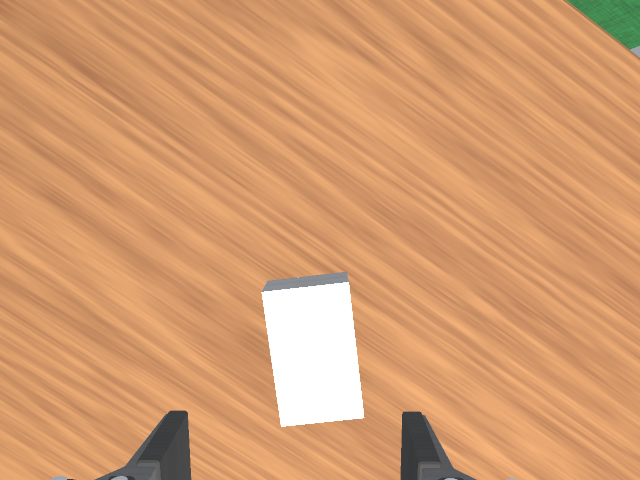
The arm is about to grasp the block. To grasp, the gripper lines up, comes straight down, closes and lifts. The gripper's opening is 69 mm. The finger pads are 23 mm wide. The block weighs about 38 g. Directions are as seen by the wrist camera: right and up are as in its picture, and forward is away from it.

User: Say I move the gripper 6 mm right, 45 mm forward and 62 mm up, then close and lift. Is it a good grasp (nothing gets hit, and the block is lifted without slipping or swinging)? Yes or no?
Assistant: No
